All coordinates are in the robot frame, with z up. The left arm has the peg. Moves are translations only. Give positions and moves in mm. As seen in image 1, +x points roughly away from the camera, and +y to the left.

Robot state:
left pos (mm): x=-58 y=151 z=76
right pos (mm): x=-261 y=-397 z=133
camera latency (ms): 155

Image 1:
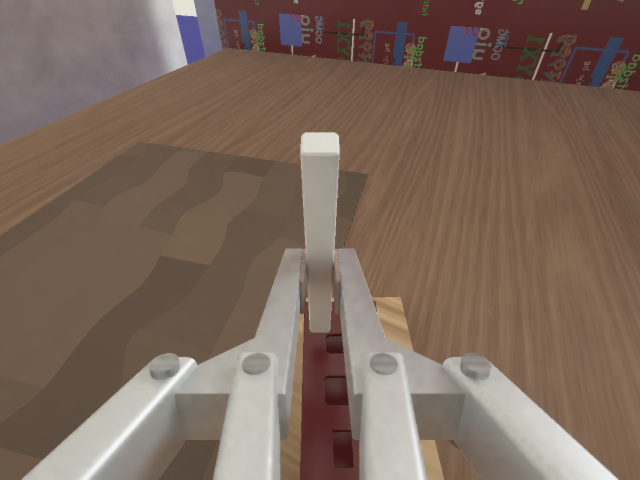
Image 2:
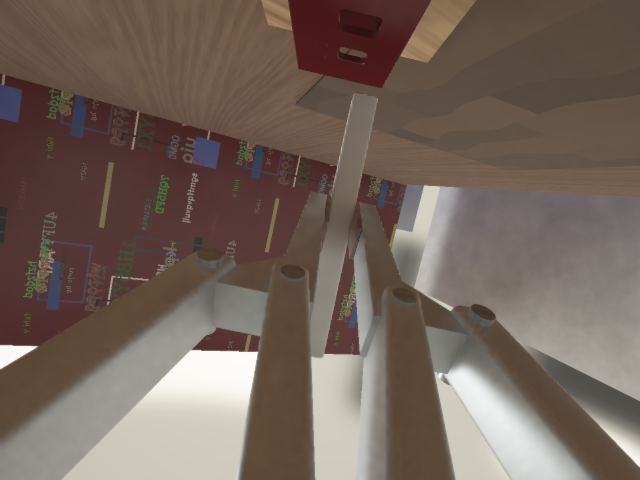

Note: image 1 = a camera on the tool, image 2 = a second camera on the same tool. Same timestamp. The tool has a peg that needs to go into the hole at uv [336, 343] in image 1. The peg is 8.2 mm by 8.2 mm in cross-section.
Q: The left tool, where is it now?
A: x=-58 y=151 z=76

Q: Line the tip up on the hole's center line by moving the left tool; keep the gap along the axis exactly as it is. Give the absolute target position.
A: x=-60 y=144 z=76
